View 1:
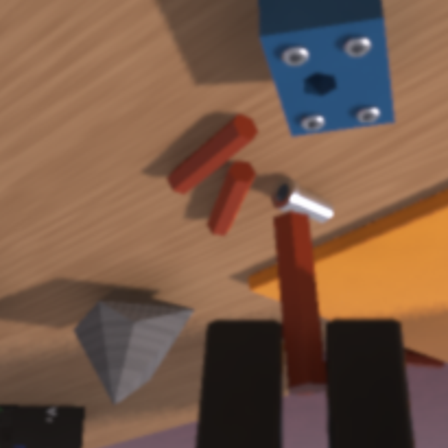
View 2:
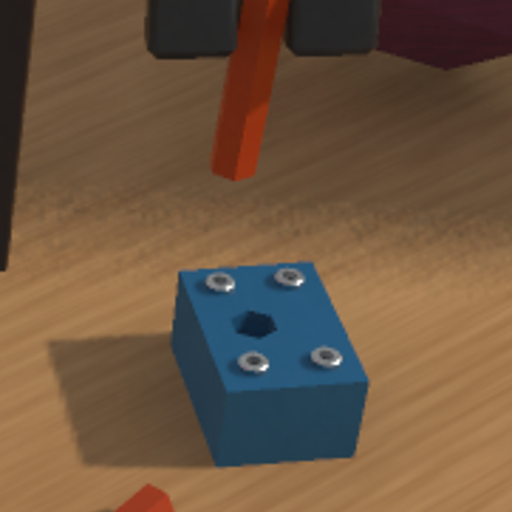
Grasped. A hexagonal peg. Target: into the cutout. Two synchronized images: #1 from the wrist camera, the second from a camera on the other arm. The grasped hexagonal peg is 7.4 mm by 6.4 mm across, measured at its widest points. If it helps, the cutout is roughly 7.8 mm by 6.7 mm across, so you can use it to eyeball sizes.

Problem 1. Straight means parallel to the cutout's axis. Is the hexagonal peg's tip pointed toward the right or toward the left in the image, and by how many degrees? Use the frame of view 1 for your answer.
Toward the left, 3°
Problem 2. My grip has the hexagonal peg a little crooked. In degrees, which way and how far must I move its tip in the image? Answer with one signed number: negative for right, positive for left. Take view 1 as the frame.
-3°
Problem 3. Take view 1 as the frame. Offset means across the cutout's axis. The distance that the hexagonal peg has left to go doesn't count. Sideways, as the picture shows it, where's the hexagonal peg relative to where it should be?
Too far left
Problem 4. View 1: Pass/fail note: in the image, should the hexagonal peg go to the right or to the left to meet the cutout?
To the right
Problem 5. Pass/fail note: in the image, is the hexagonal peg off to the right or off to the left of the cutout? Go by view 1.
Off to the left
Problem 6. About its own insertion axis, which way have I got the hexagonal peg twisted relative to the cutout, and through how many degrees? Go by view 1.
Clockwise, through 10 degrees.
